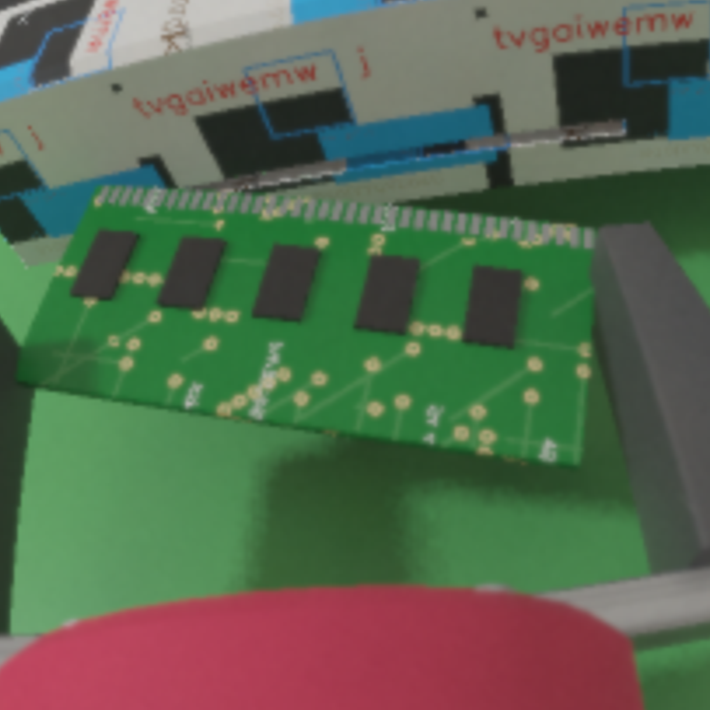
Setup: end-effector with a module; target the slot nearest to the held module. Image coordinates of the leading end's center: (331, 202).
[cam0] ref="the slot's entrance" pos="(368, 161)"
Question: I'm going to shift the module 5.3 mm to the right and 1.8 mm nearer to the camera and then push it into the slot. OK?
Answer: Not yet. Swing the module's rear end 10° to the right and 3° nearer to the camera, pivoting on its leading end. Turn it 9° anticlockwise, as seen from its rear end. Then make that move, and push it straight in.
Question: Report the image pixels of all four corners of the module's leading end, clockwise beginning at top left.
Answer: (107, 184), (585, 226), (583, 233), (110, 191)
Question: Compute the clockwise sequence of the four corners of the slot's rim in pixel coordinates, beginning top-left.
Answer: (138, 198), (618, 121), (618, 133), (144, 207)
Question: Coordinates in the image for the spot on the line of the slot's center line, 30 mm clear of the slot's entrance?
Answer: (366, 321)
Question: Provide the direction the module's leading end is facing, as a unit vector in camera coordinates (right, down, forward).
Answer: [0.22, -0.86, 0.47]
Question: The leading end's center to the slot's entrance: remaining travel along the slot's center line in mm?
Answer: 7.3 mm
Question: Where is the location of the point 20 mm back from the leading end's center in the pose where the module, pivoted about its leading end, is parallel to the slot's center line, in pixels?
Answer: (326, 311)
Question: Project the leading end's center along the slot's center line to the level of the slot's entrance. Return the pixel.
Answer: (333, 168)
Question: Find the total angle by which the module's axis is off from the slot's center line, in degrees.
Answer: 11
